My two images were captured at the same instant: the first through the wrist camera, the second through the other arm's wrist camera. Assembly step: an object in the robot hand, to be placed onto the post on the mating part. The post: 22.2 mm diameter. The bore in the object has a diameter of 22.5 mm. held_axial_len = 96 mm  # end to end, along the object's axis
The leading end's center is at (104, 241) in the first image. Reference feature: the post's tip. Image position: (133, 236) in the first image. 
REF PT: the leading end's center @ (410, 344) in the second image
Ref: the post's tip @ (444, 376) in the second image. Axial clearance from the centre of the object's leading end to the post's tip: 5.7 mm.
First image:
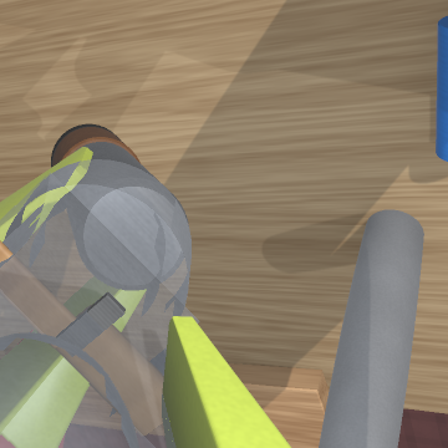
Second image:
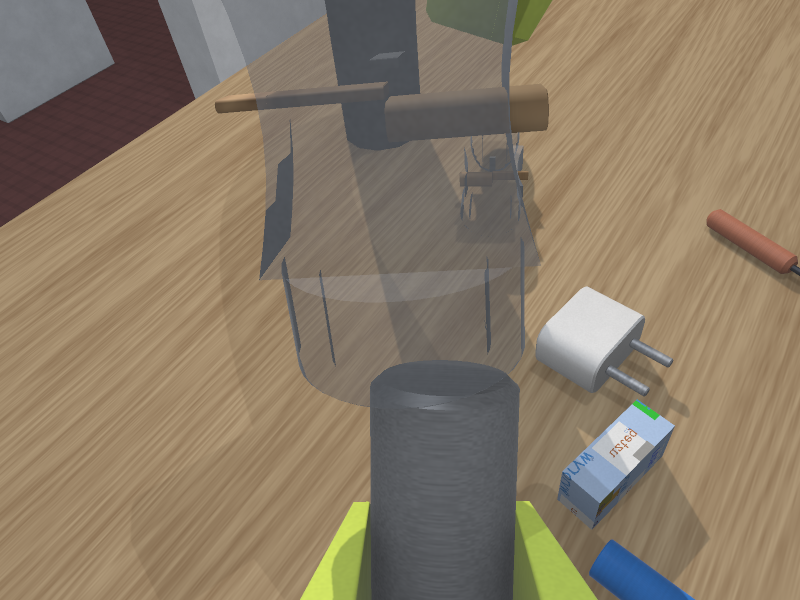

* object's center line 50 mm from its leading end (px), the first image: (43, 401)
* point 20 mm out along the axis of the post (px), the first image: (150, 264)
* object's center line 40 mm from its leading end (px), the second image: (381, 37)
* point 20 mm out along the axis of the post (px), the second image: (446, 241)
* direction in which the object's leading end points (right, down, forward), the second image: [0.09, 0.90, 0.42]
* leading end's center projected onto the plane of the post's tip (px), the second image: (410, 383)
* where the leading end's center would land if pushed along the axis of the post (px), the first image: (100, 234)

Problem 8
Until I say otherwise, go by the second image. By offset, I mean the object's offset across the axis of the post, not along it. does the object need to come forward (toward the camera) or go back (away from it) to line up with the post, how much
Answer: back, 3.9 mm

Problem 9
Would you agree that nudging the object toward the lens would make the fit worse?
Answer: Yes

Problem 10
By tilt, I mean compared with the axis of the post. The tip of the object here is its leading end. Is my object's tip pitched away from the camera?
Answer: Yes.

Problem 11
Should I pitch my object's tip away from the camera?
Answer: No.

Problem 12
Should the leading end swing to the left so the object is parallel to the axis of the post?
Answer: yes

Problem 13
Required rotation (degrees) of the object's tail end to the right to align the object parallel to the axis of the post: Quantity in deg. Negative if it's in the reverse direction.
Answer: +5

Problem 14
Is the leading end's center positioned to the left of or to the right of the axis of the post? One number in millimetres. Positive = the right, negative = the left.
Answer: -4.9

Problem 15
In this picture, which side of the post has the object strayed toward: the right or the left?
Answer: It has strayed toward the left.

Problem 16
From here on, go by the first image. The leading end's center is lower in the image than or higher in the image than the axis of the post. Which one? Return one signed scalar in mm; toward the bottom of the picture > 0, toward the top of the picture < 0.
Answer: -0.4
